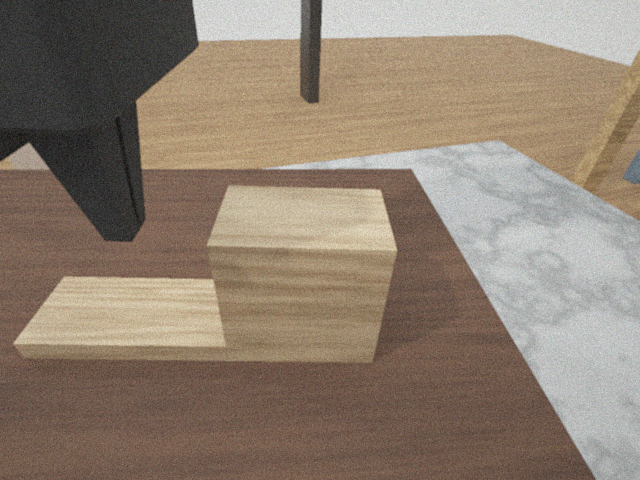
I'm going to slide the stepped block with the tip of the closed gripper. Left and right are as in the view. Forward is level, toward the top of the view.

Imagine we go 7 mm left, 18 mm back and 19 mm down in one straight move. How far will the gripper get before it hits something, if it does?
All the way
